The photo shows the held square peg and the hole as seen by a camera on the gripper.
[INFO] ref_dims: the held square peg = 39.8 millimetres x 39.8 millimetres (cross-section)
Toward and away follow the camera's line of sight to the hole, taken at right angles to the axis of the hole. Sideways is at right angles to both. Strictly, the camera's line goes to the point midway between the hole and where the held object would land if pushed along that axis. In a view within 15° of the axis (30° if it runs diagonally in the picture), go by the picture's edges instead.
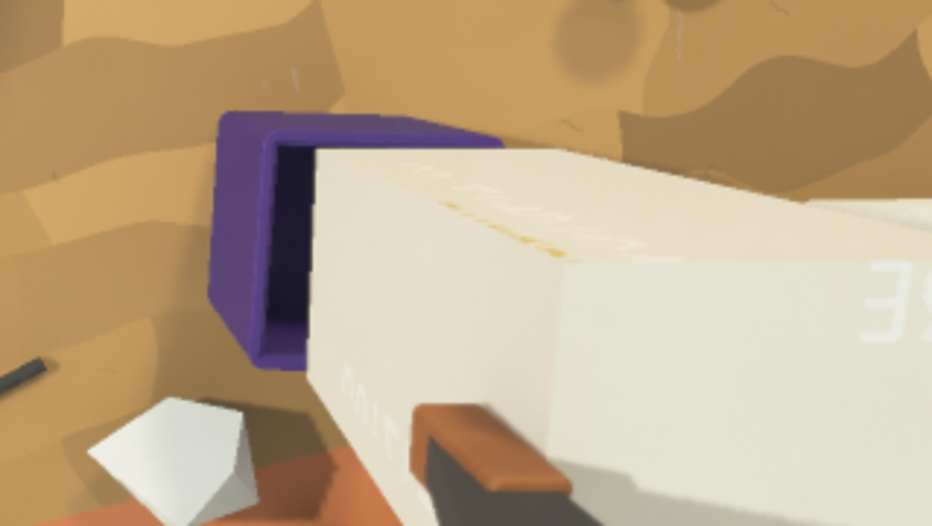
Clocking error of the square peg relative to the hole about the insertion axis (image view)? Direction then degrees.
CCW 2 deg

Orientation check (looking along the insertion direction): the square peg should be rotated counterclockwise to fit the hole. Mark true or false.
False

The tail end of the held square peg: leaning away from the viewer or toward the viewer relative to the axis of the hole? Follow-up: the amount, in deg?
toward, 3°

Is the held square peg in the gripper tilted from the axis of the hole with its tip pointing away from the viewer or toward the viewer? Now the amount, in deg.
away, 3°

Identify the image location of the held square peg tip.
[427, 265]

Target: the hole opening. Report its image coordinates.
[375, 255]

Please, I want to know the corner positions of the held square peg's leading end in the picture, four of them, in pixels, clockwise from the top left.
[317, 148], [553, 148], [534, 378], [307, 378]

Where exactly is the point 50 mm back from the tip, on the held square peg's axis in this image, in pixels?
[509, 319]

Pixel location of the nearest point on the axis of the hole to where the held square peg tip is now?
[416, 281]

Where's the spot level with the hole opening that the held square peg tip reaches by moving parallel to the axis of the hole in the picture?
[386, 241]
